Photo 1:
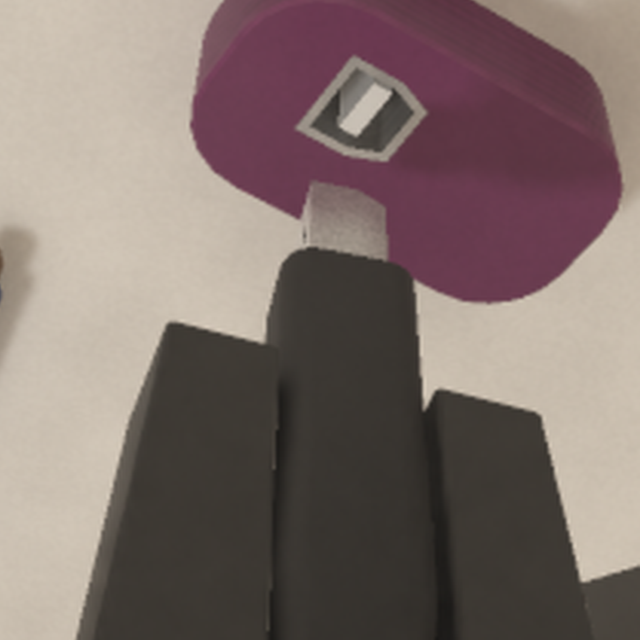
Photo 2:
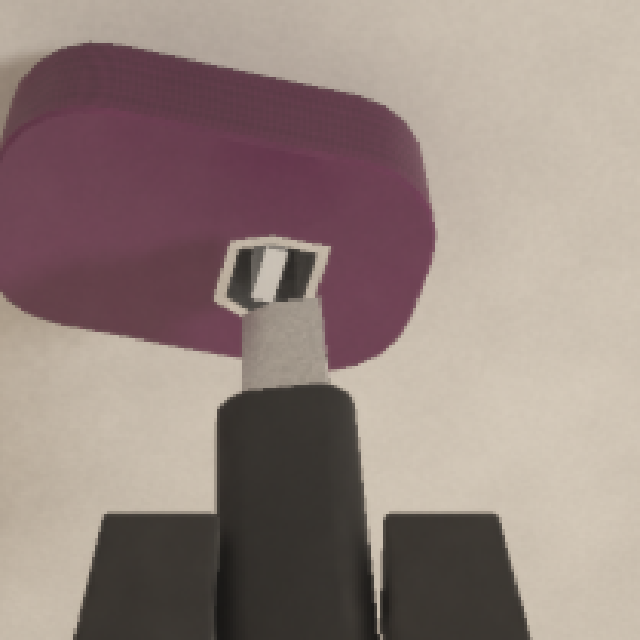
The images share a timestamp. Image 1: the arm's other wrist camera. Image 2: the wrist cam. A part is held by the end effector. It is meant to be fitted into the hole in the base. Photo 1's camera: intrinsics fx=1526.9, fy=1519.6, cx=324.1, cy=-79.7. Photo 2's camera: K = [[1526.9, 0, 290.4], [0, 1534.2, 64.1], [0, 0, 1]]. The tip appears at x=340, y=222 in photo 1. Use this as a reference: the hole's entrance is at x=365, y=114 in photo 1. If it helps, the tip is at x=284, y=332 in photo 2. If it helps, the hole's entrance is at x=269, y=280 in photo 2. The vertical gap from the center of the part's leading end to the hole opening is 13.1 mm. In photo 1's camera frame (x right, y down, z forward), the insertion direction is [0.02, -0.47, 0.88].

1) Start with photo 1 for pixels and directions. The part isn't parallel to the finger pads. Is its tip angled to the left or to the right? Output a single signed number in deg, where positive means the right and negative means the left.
2
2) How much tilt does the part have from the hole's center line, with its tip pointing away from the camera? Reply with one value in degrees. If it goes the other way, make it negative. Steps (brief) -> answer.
If it were straight, the part would be seen about 39° from end-on
It's seen about 34° from end-on
Its tail end leans 39 - 34 = 5° nearer to the camera, so its tip points further from the camera
=> 5
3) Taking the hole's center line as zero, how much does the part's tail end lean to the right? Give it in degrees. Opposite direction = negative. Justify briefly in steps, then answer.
Tip at x=340, y=222
30 mm back along its center line: x=340, y=449
If it were straight, that would be at x=335, y=475
The difference has a component of 4.9 px to the right
At about 13.17 px/mm, that's 4.9 / 13.17 = 0.4 mm
Its tail end leans asin(0.4 / 30) = 1° that way, so its tip points to the left
=> 1
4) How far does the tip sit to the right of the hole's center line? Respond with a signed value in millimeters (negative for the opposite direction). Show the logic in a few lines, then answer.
Tip at x=340, y=222, hole at x=365, y=114
Gap along the axis ≈ 13.1 mm
Pushed straight in, it lands at x=341, y=138
Its miss has a component of 23.2 px to the left
Scale that way ≈ 9.93 px/mm
Offset = 23.2 / 9.93 = 2.3 mm
=> -2.3
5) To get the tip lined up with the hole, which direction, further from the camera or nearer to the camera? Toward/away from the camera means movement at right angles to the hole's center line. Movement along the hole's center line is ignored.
nearer
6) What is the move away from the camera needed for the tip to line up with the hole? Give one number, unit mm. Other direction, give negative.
-3.0
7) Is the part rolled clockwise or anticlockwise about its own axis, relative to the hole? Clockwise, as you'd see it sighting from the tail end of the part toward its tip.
anticlockwise
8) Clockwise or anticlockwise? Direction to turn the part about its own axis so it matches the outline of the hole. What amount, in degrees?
clockwise, 20 deg
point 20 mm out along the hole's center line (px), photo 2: x=271, y=413
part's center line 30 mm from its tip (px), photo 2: x=297, y=606
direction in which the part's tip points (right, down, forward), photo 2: [-0.04, -0.54, 0.84]
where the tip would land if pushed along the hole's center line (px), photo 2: x=281, y=250
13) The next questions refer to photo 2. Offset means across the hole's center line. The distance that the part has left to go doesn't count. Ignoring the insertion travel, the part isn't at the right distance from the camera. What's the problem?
It's too close to the camera.
